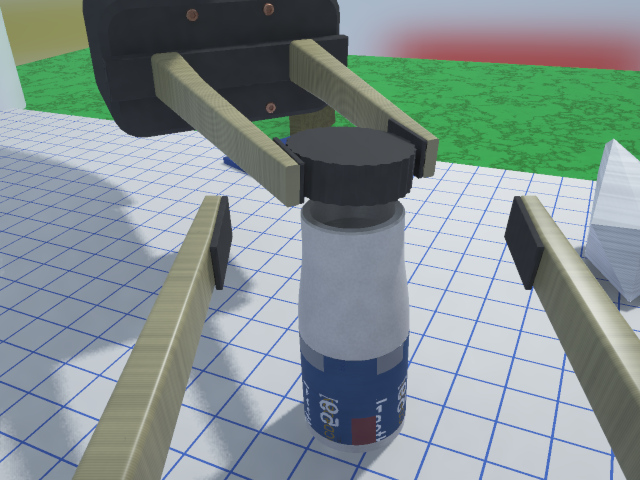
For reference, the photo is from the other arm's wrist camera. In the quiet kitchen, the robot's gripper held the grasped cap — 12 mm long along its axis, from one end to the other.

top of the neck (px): (352, 208)
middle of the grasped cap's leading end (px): (348, 181)
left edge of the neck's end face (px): (302, 209)
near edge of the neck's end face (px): (352, 232)
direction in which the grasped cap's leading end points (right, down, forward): [-0.04, 0.89, 0.45]
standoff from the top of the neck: 9.3 mm
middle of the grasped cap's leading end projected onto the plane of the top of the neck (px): (348, 208)
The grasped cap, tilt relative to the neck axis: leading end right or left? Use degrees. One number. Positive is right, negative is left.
-4
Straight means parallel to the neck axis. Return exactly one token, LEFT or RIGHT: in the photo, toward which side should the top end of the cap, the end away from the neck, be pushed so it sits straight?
LEFT
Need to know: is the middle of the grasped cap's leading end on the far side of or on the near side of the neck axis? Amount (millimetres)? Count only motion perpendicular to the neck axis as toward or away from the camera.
far side, 0.2 mm
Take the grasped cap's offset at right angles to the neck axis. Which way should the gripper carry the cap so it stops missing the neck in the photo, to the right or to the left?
It should carry it to the right.
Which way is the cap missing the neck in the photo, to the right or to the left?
It's missing it to the left.
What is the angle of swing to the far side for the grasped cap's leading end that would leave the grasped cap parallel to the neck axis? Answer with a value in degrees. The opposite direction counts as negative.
+2
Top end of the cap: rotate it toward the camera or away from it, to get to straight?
Toward
